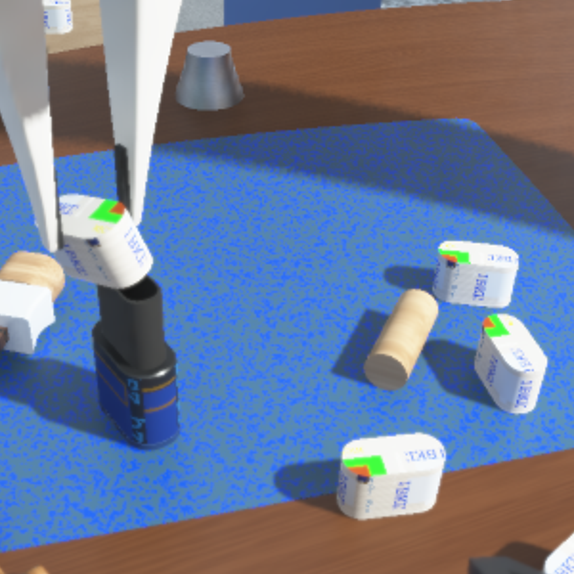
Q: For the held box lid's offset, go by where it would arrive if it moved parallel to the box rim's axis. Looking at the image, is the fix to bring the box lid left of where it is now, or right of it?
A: The fix is to bring it right.
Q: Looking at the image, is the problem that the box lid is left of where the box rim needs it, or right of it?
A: It's left of it.
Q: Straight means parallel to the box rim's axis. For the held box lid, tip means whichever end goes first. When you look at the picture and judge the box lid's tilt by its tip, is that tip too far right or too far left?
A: The tip is too far right.
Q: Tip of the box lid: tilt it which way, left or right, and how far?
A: 19.8° to the left
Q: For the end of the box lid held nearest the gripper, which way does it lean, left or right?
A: left
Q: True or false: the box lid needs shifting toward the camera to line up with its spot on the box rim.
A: False
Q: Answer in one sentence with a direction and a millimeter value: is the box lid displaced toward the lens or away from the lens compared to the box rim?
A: It is displaced 3.6 mm toward the lens.
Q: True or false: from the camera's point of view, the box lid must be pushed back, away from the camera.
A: True
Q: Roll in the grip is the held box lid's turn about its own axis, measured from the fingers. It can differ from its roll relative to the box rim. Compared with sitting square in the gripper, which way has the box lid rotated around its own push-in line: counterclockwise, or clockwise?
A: It has rotated counterclockwise, by 19.8 degrees.
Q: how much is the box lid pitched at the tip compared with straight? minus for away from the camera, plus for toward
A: -3.0°
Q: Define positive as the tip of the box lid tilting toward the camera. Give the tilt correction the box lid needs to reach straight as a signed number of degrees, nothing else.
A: 3.0
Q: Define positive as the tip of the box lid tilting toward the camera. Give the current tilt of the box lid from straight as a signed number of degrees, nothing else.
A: -3.0
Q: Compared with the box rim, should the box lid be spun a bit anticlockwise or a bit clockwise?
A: clockwise
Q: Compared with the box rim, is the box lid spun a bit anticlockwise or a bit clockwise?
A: anticlockwise
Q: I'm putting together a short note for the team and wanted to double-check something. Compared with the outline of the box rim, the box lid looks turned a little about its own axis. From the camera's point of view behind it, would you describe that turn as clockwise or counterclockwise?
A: Counterclockwise
